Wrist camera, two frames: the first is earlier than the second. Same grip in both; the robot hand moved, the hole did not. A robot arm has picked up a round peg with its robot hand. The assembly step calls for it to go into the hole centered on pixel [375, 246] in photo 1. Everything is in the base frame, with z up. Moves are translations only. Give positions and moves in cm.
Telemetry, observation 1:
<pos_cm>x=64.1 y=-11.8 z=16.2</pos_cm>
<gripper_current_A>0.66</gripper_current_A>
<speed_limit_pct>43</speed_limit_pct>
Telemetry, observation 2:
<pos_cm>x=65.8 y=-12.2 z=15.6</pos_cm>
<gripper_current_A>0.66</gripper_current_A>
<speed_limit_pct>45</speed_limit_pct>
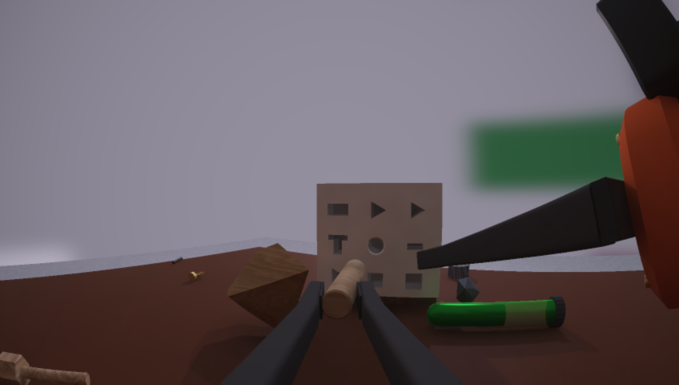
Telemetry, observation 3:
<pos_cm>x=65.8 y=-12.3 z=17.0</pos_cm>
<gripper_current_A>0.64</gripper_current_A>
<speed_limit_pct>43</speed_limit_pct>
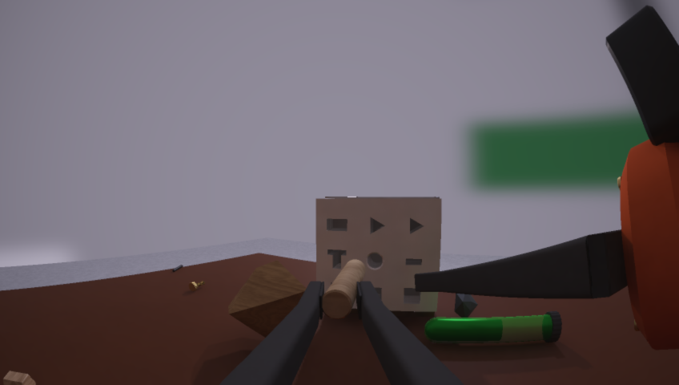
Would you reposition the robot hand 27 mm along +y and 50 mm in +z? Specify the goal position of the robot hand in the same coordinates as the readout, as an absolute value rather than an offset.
x=65.8 y=-9.6 z=22.0

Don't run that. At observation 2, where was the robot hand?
x=65.8 y=-12.2 z=15.6
